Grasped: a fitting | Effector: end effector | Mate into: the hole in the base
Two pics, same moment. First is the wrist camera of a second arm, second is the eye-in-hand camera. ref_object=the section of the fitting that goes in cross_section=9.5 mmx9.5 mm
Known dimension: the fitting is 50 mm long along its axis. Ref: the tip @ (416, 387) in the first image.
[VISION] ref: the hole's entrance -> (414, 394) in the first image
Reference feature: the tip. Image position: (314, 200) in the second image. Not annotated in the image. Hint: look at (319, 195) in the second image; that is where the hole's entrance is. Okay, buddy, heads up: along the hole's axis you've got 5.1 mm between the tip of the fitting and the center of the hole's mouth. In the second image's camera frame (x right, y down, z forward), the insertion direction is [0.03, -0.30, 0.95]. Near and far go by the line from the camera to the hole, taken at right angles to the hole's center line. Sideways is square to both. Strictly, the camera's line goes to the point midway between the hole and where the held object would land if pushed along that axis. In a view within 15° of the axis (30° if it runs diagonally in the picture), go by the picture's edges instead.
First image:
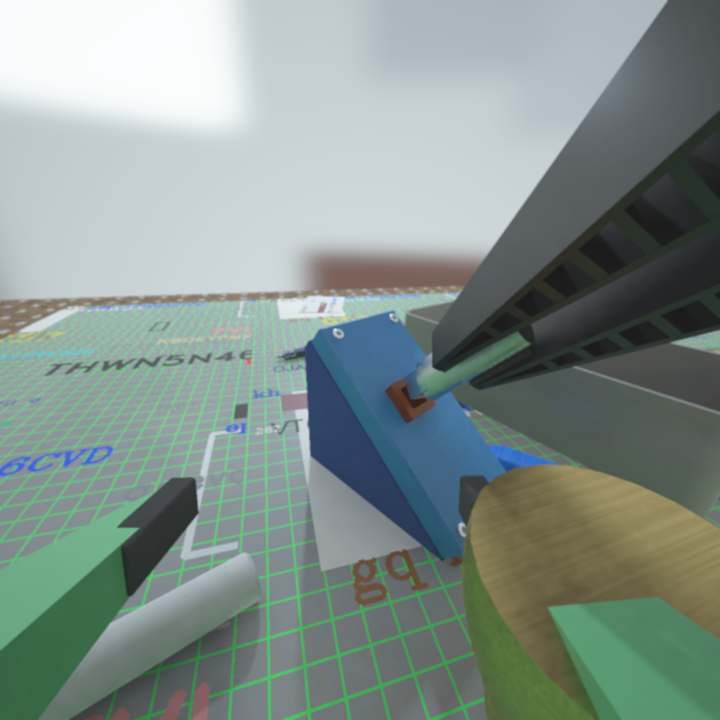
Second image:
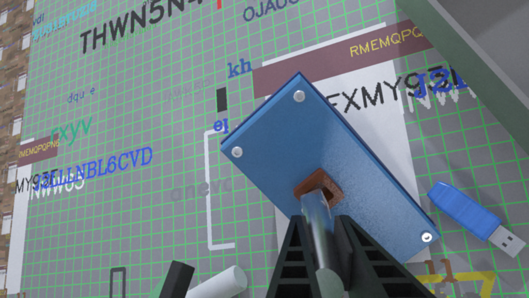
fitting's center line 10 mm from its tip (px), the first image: (431, 377)
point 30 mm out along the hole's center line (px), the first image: (465, 356)
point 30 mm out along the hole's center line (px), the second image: (327, 229)
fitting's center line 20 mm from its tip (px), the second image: (318, 228)
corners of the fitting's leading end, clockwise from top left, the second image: (299, 196), (319, 187), (328, 204), (308, 212)
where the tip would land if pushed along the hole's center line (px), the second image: (312, 195)
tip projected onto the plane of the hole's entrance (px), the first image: (408, 392)

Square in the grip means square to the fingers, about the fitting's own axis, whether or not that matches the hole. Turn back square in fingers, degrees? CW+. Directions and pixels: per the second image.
+27°

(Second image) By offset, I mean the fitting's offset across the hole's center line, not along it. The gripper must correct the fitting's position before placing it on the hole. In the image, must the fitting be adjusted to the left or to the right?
To the right

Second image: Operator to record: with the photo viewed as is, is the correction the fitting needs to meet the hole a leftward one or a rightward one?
Rightward

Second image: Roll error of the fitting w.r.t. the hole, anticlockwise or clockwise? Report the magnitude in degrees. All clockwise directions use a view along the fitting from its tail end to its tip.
clockwise, 17 degrees

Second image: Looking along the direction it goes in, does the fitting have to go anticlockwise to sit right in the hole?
Yes

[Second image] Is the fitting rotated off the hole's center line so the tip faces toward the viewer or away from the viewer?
toward

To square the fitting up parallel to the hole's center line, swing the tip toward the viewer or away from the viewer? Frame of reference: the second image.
away
